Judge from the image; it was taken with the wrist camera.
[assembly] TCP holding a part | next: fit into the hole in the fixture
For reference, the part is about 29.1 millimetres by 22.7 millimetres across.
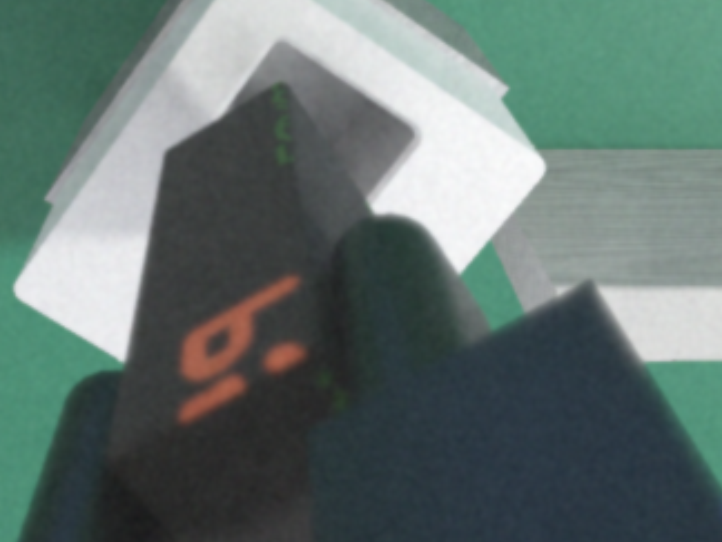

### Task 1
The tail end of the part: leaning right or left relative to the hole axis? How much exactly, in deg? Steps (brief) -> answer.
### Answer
Tip at (272, 187)
50 mm back along its center line: (285, 389)
If it were straight, that would be at (274, 377)
The difference has a component of 9.2 px right
At about 9.24 px/mm, that's 9.2 / 9.24 = 1.0 mm
Its tail end leans asin(1.0 / 50) = 1° that way, so its tip points left
Answer: 1° right

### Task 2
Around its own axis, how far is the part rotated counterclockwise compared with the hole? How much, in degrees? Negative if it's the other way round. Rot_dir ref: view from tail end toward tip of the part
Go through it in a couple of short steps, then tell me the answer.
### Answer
Across its tip, its midline runs from (215, 220) to (330, 153)
Matched to the hole, that would run from (233, 237) to (312, 135)
So it's rolled about 22° clockwise
Answer: -22

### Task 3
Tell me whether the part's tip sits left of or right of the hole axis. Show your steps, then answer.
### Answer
Tip at (272, 187), hole at (310, 139)
Gap along the axis ≈ 18.2 mm
Pushed straight in, it lands at (271, 144)
Its miss has a component of 38.7 px left
Scale that way ≈ 5.75 px/mm
Offset = 38.7 / 5.75 = 6.7 mm
Answer: Left

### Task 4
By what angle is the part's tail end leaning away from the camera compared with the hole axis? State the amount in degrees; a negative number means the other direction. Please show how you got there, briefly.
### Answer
If it were straight, the part would be seen about 24° from end-on
It's seen about 26° from end-on
Its tail end leans 26 - 24 = 2° away from the camera, so its tip points towards the camera
Answer: 2
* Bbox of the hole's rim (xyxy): [200, 38, 420, 235]
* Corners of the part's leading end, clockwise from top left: (166, 153), (282, 82), (375, 220), (262, 284)
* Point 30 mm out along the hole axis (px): (319, 215)
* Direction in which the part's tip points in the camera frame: [-0.01, -0.30, 0.95]
